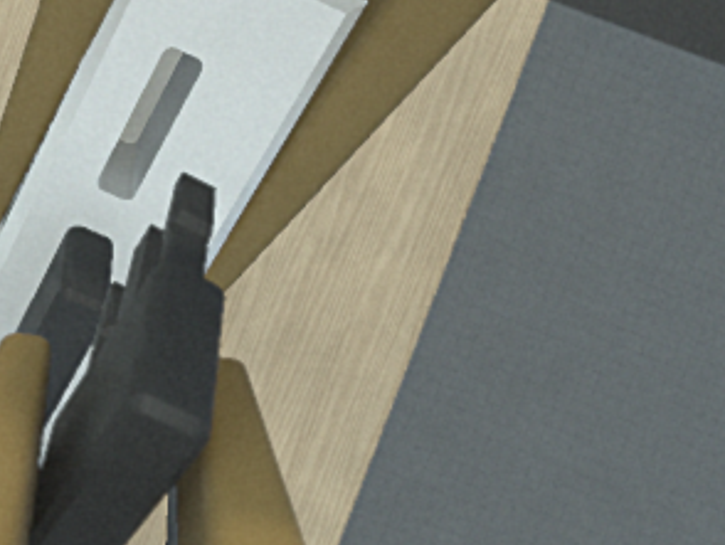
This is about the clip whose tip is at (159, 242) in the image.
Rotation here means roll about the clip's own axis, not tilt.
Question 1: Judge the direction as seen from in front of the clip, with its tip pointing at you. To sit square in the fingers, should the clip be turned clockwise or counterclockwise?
clockwise

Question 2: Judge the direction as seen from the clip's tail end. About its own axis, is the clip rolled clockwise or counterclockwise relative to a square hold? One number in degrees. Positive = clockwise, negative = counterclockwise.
20
